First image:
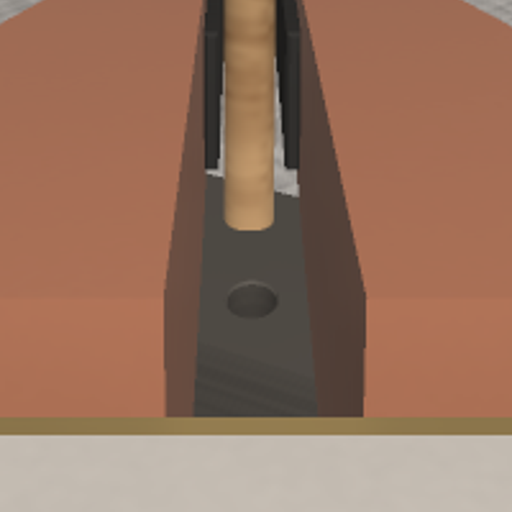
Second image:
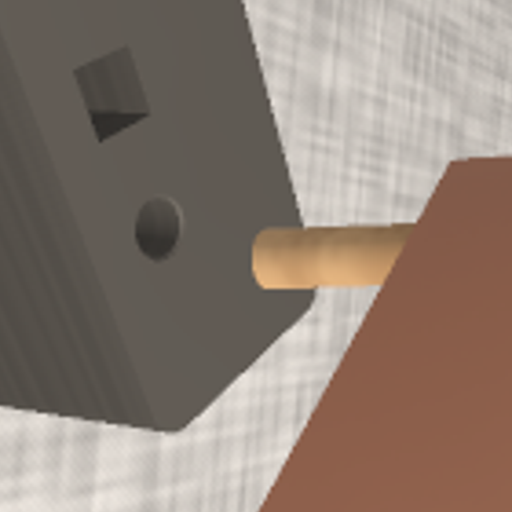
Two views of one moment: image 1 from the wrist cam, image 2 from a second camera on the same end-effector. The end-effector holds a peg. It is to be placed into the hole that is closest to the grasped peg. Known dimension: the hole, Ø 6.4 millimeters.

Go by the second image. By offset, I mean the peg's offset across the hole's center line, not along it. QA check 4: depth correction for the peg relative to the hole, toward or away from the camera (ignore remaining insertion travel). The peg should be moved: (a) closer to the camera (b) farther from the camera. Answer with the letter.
b

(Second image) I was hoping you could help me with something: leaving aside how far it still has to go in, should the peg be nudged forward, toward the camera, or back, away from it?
back

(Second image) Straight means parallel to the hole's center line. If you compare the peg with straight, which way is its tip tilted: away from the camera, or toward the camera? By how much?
Toward the camera, 6 degrees

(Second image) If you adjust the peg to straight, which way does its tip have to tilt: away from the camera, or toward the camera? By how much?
Away from the camera, 6 degrees

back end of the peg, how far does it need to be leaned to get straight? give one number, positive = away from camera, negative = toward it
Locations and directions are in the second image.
-6°

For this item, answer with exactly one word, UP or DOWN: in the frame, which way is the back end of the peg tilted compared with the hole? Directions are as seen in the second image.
UP

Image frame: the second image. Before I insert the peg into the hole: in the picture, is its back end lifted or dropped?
Lifted

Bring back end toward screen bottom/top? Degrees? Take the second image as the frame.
Toward screen bottom, 7°

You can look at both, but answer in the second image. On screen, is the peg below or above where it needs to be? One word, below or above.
below

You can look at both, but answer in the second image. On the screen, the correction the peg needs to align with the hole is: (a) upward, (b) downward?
(a) upward
